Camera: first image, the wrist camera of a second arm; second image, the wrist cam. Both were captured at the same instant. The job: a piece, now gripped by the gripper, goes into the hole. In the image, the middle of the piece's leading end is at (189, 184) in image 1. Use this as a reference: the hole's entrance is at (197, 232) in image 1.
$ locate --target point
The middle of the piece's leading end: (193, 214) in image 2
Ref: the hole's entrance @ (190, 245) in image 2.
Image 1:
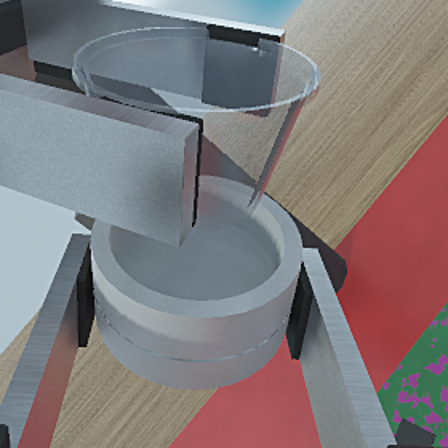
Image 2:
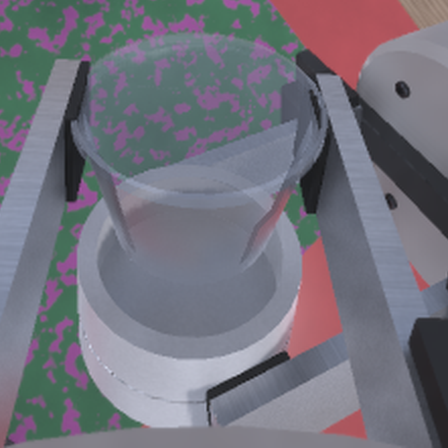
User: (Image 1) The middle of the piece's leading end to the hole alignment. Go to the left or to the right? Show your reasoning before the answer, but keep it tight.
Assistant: Leading end at (189, 184), hole at (197, 232)
Gap along the axis ≈ 12.8 mm
Pushed straight in, it lands at (186, 228)
Its miss has a component of 11.0 px to the left
Scale that way ≈ 4.15 px/mm
Offset = 11.0 / 4.15 = 2.7 mm
=> Right
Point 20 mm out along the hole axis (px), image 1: (202, 161)
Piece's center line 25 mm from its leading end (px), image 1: (195, 82)
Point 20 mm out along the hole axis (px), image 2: (195, 178)
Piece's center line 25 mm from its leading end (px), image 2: (198, 119)
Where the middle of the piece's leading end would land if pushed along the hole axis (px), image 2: (189, 257)
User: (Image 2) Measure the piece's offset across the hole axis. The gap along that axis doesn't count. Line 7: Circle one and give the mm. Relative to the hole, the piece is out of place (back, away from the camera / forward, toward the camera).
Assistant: Forward, toward the camera, 2.9 mm
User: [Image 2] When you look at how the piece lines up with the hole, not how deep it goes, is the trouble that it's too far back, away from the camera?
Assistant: No
